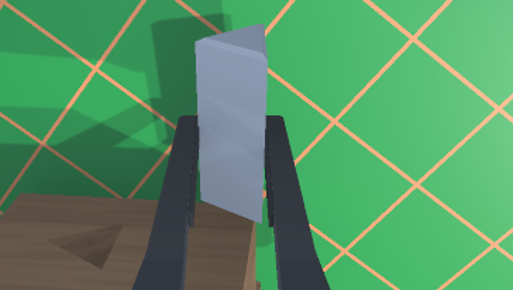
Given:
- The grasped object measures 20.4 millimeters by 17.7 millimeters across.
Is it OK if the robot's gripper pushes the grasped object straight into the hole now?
No. Tilt the grasped object's back end 10° away from the camera, pivoting on its tip. Turn it 7° clockwise, as seen from its back end. Shift the grasped object 4.45 cm left. Then slide it straight in.
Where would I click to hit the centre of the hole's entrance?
(91, 243)
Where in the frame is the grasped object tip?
(240, 203)
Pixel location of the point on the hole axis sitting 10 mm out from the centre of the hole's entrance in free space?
(88, 214)
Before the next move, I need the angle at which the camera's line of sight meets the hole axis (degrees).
56°
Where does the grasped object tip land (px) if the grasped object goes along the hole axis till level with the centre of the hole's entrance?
(240, 229)
